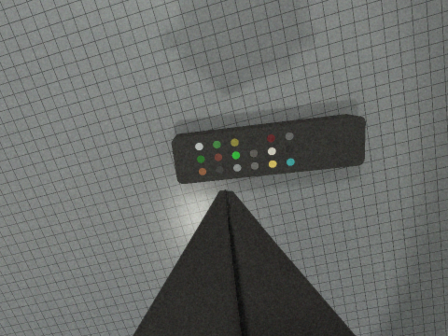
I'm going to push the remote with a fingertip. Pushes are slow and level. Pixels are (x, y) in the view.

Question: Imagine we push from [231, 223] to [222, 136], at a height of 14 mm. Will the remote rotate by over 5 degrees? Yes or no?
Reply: Yes
